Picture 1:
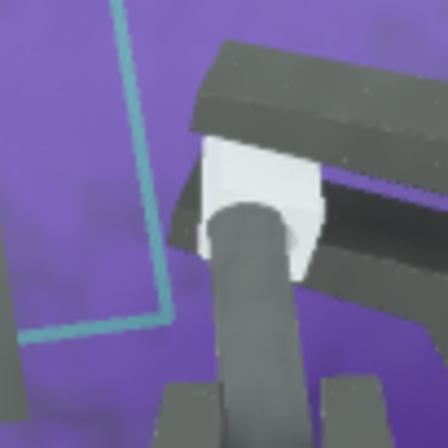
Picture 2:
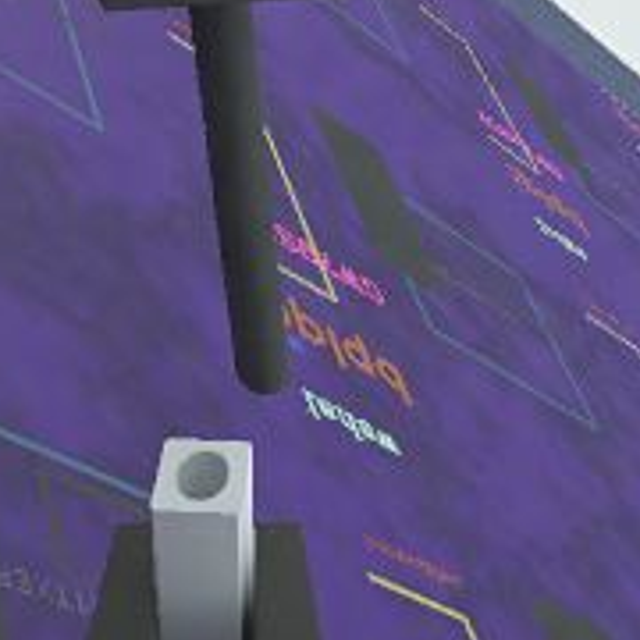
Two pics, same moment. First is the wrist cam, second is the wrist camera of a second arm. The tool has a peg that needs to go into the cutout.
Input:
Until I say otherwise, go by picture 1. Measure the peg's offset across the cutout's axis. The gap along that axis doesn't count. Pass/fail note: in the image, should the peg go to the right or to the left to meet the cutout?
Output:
To the right

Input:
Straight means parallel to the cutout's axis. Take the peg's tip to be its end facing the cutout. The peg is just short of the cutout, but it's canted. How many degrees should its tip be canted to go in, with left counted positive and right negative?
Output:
-3°

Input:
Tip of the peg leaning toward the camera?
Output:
Yes

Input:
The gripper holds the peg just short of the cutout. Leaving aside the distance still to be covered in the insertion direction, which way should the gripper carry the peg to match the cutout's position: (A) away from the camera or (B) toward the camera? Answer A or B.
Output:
A

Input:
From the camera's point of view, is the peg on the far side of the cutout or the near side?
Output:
The near side

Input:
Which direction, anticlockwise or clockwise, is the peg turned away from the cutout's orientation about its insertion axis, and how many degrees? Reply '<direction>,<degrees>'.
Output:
anticlockwise,19

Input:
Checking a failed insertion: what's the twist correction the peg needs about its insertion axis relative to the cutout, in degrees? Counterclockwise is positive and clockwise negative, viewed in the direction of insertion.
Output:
-19°
